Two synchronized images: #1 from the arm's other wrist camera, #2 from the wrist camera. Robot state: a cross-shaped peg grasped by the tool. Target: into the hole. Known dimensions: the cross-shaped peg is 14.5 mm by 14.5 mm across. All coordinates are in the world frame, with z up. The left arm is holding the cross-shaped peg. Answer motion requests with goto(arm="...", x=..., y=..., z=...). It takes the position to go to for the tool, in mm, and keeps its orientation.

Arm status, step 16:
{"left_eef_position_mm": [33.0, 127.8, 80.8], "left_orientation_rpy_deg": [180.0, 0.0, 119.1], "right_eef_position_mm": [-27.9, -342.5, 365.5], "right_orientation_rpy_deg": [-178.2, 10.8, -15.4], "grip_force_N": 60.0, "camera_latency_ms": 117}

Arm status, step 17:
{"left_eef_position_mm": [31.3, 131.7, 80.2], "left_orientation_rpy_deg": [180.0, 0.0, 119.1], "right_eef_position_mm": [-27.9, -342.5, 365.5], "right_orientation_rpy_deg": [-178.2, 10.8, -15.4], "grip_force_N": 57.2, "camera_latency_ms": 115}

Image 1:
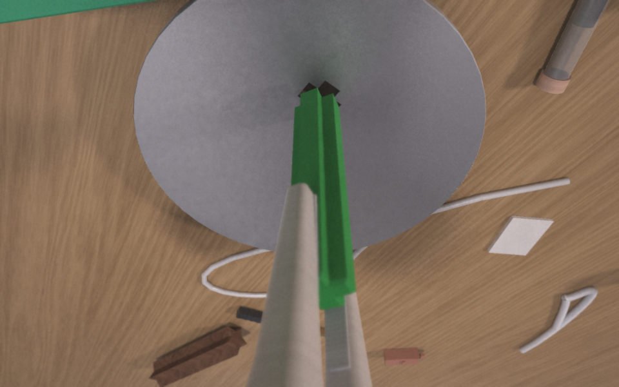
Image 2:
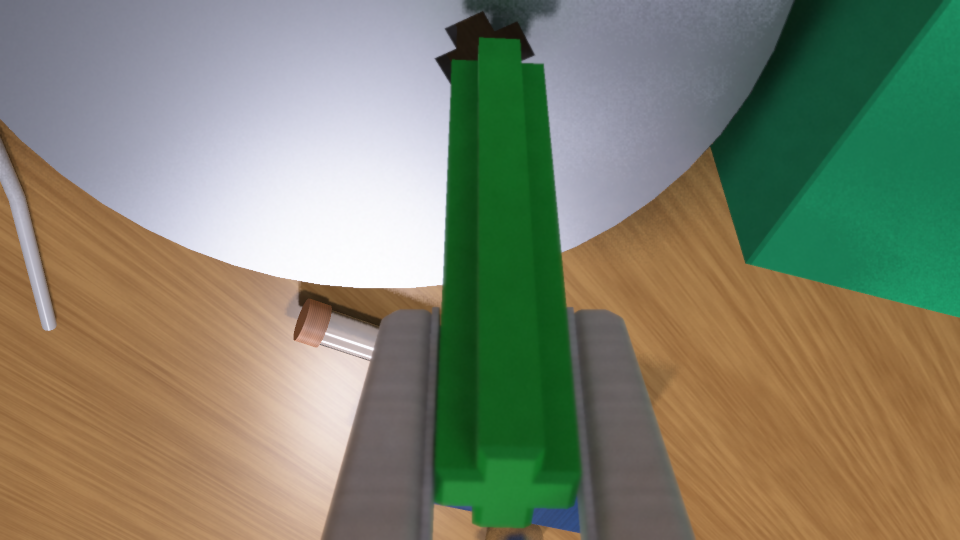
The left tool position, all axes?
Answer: [31.3, 131.7, 80.2]
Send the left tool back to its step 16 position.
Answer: goto(arm="left", x=33.0, y=127.8, z=80.8)
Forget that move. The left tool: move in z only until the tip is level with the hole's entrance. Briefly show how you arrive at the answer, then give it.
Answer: Now at [31.3, 131.7, 80.2]
Move by [0.0, 0.0, -6.3]
x: 31.3 + 0.0 = 31.3
y: 131.7 + 0.0 = 131.7
z: 80.2 - 6.3 = 73.9
Final answer: goto(arm="left", x=31.3, y=131.7, z=73.9)
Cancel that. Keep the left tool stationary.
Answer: goto(arm="left", x=31.3, y=131.7, z=80.2)
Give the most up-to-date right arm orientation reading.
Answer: [-178.2, 10.8, -15.4]
